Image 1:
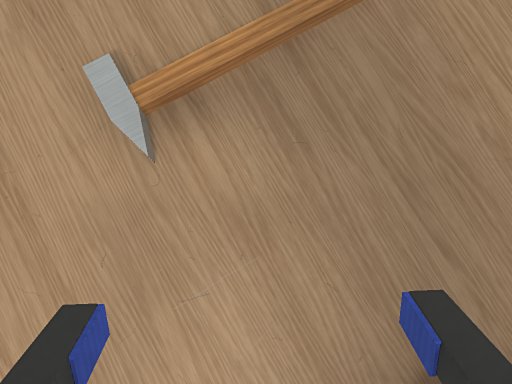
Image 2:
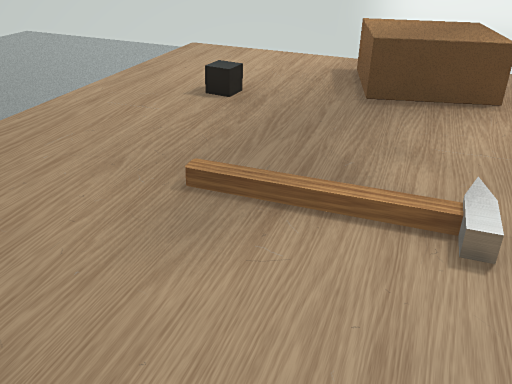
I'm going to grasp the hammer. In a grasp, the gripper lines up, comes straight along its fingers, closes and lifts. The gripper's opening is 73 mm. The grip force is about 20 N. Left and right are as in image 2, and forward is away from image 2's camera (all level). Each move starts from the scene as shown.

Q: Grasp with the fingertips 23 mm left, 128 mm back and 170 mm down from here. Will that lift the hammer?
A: Yes.

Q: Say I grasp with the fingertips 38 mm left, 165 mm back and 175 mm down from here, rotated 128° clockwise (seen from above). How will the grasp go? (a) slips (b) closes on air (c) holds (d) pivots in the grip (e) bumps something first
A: c

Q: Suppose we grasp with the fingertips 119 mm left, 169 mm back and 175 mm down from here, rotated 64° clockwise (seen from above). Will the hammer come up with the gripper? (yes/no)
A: no
